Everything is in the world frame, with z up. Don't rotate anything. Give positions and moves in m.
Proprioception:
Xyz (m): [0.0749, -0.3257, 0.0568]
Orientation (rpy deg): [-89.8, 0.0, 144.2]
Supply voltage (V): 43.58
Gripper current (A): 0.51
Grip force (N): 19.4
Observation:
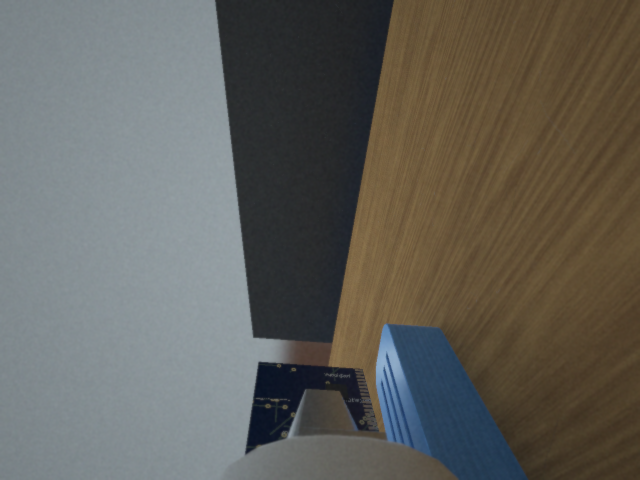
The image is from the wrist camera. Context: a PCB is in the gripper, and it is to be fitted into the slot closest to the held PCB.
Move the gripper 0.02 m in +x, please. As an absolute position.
[0.0949, -0.3257, 0.0568]
